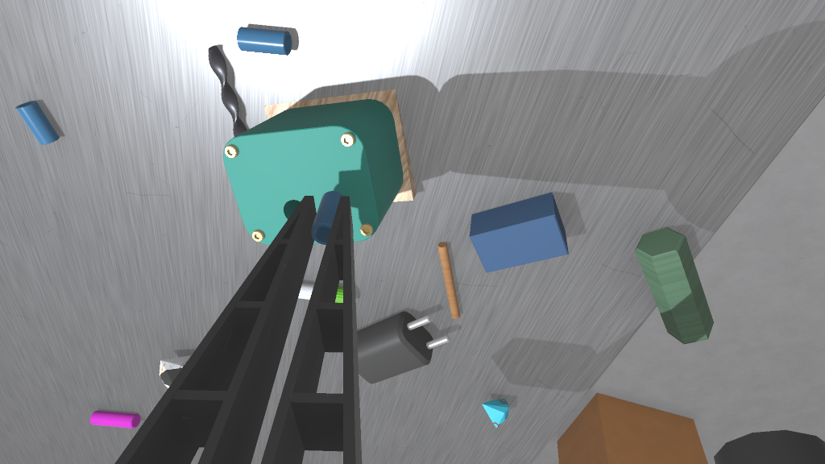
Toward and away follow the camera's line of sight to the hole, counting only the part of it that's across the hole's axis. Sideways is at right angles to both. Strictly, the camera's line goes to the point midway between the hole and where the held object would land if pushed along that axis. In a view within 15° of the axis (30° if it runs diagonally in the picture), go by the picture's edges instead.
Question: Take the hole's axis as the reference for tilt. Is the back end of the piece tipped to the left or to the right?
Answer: right
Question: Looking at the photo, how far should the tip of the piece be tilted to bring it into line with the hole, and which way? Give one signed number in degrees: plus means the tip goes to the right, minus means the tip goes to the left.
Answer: 14°
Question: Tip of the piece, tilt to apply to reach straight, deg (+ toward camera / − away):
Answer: -2°
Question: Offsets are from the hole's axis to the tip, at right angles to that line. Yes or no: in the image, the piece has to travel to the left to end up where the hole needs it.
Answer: Yes
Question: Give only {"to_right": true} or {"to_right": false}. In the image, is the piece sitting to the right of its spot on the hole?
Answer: {"to_right": true}
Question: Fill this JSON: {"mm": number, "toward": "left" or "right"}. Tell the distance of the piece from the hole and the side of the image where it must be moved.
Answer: {"mm": 8.0, "toward": "left"}
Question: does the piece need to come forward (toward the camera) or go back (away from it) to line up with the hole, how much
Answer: back, 18.6 mm
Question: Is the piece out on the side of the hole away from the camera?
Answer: No
